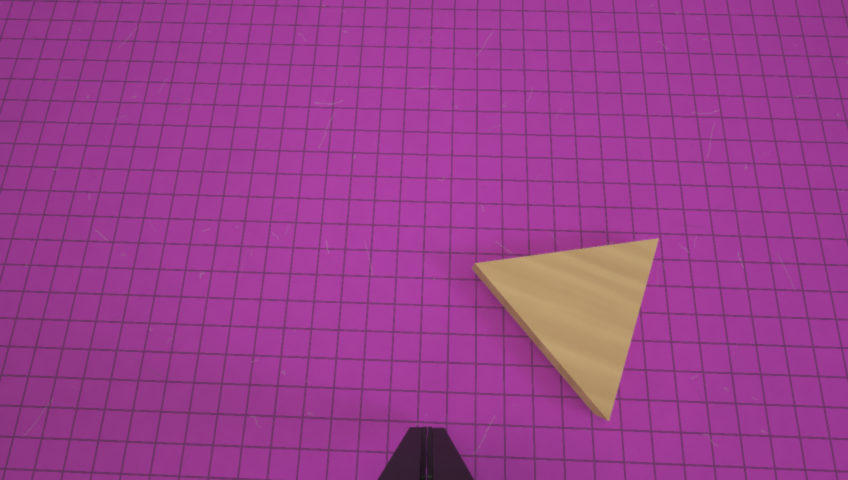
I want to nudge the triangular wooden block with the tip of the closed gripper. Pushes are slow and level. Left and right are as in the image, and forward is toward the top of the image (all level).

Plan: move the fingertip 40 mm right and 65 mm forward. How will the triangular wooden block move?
It slides, and turns clockwise by about 30° (seen from above).
